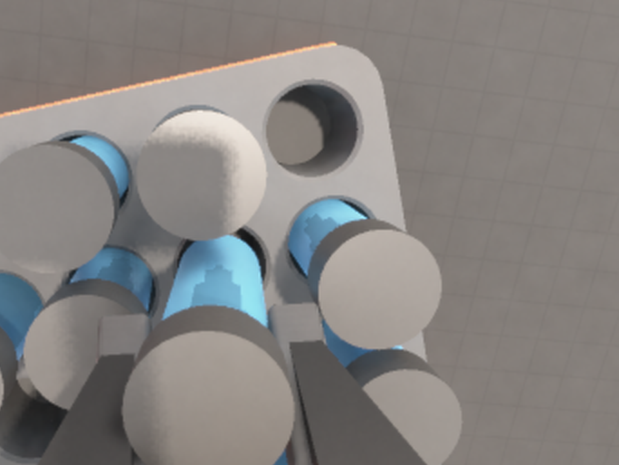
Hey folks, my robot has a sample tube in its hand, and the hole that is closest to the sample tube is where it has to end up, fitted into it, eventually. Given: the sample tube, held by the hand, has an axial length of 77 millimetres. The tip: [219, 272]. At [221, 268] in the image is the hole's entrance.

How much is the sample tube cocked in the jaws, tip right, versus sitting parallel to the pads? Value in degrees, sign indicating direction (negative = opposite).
5
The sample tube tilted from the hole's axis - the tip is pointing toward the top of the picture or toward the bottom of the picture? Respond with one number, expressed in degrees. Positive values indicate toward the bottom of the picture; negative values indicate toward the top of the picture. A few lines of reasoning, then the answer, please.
Tip at [219, 272]
50 mm back along its center line: [213, 344]
If it were straight, that would be at [233, 343]
The difference has a component of 1.0 px toward the bottom of the picture
At about 5.2 px/mm, that's 1.0 / 5.2 = 0.2 mm
Its rear end leans asin(0.2 / 50) = 0° that way
Answer: 0
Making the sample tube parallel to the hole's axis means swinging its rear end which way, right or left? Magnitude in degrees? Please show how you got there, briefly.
Tip at [219, 272]
50 mm back along its center line: [213, 344]
If it were straight, that would be at [233, 343]
The difference has a component of 19.5 px left
At about 5.47 px/mm, that's 19.5 / 5.47 = 3.6 mm
Its rear end leans asin(3.6 / 50) = 4° that way, so its tip points right
Answer: 4 degrees right
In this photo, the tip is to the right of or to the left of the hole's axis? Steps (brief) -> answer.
Tip at [219, 272], hole at [221, 268]
Gap along the axis ≈ 3.6 mm
Pushed straight in, it lands at [218, 269]
Its miss has a component of 3.2 px left
Scale that way ≈ 3.84 px/mm
Offset = 3.2 / 3.84 = 0.8 mm
Answer: Left
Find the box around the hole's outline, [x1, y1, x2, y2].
[177, 224, 266, 311]
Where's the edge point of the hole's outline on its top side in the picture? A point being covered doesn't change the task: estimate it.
[222, 224]
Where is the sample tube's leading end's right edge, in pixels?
[255, 273]
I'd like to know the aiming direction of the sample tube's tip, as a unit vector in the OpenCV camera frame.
[0.03, -0.20, 0.98]
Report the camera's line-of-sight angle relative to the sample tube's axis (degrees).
15
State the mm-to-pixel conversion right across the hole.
3.8
